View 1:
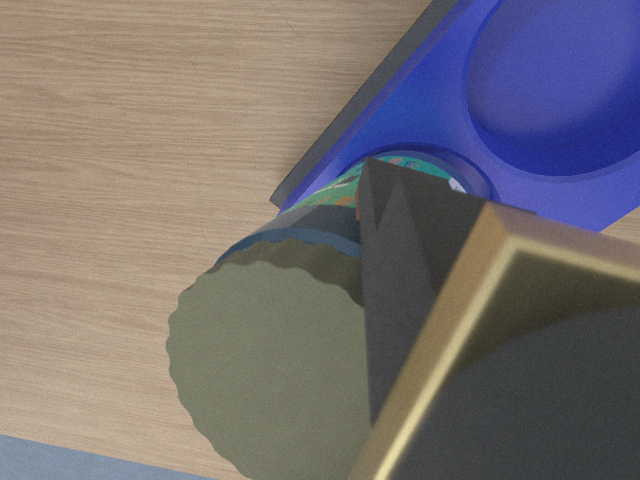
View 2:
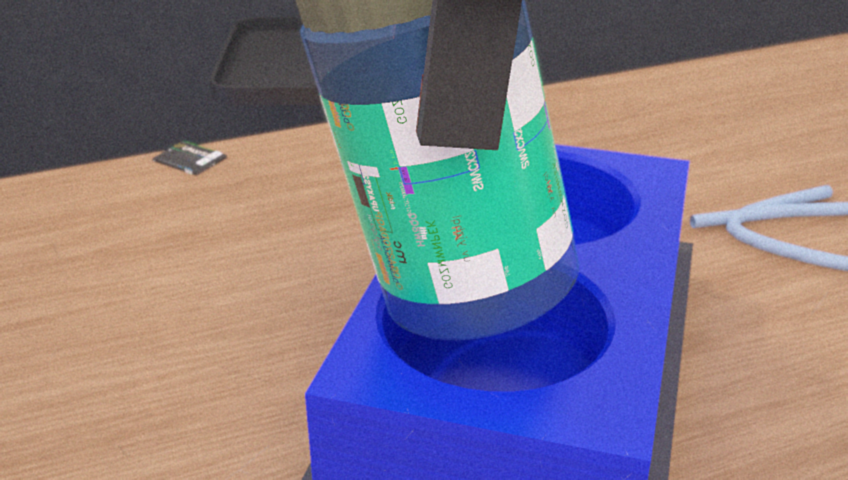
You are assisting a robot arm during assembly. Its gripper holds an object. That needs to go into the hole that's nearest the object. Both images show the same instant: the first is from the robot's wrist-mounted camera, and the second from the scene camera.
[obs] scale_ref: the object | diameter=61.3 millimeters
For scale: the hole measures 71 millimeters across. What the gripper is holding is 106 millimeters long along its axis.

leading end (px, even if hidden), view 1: [404, 225]
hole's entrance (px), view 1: [408, 227]
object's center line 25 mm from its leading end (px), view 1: [388, 248]
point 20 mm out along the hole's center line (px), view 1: [406, 253]
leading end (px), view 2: [483, 286]
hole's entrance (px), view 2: [494, 312]
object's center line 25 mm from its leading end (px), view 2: [464, 216]
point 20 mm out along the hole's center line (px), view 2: [497, 259]
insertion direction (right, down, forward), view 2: [0.00, 0.85, 0.53]
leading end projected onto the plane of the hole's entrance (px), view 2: [482, 305]
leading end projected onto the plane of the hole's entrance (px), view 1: [405, 216]

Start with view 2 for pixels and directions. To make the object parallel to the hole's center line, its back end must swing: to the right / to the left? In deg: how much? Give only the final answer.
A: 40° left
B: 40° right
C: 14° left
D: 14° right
D

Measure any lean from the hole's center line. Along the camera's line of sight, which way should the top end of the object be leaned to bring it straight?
Toward the camera

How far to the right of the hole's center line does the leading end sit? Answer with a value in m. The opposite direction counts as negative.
-0.0040

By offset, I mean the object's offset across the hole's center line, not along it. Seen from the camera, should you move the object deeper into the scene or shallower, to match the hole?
Shallower

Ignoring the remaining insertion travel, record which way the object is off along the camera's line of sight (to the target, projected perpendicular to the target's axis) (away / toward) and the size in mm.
Away, 3.6 mm

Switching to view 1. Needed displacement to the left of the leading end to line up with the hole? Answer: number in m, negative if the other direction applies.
-0.0018
